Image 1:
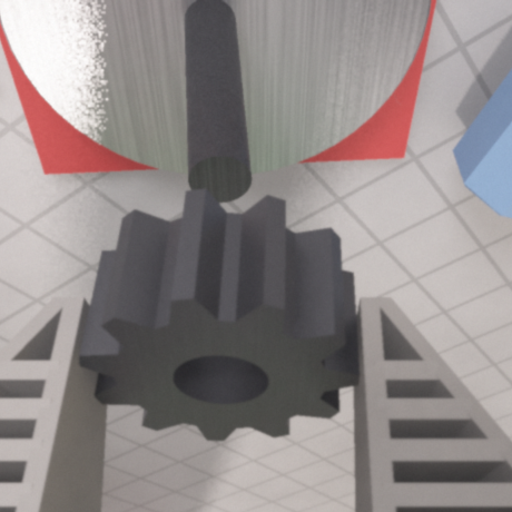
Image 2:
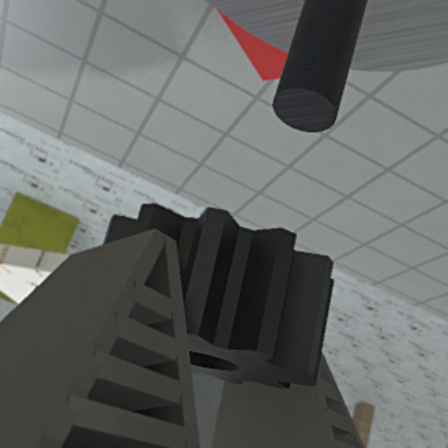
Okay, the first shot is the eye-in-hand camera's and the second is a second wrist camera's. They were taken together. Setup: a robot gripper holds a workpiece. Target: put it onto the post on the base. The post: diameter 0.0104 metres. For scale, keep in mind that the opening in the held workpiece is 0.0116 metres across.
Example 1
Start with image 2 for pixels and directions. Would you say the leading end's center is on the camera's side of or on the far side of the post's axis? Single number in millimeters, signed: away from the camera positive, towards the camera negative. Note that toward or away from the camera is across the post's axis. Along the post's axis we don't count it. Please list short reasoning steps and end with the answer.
Image 2: leading end at [223, 254], post at [304, 111]
Image 1: leading end at [228, 278], post at [220, 180]
Let g be the gap along the axis, d the offset away from image 2's camera, and s the offset to the right in image 2
s ≈ -5.5 mm
In image 2 it looks 22.7 mm out along the axis: 0.79 g + 0.61 d + 0.02 s = 22.7
In image 1 it looks 13.0 mm out along the axis: 0.69 g - 0.43 d + 0.59 s = 13.0
Solving: g = 25.9 mm, d = 3.8 mm
Answer: 3.8
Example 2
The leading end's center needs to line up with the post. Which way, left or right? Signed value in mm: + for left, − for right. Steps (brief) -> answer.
Leading end at [223, 254], post at [304, 111]
Gap along the axis ≈ 25.9 mm
Pushed straight on, it lands at [267, 114]
Its miss has a component of 34.4 px left
Scale that way ≈ 6.28 px/mm
Offset = 34.4 / 6.28 = 5.5 mm
Answer: -5.5
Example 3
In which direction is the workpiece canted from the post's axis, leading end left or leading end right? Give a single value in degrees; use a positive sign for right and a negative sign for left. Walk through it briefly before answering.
Leading end at [223, 254]
10 mm back along its center line: [208, 320]
If it were straight, that would be at [203, 317]
The difference has a component of 5.1 px right
At about 7.1 px/mm, that's 5.1 / 7.1 = 0.7 mm
Its tail end leans asin(0.7 / 10) = 4° that way, so its leading end points left
Answer: -4
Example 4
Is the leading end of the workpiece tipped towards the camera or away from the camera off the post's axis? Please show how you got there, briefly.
If it were straight, the workpiece would be seen about 67° from end-on
It's seen about 71° from end-on
Its tail end leans 71 - 67 = 4° away from the camera, so its leading end points towards the camera
Answer: Towards
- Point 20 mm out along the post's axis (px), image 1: [226, 275]
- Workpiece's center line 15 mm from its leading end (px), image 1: [221, 375]
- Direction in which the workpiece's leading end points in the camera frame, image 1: [0.00, -0.81, 0.59]
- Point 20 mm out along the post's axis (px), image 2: [272, 220]
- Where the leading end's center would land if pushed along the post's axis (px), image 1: [220, 149]
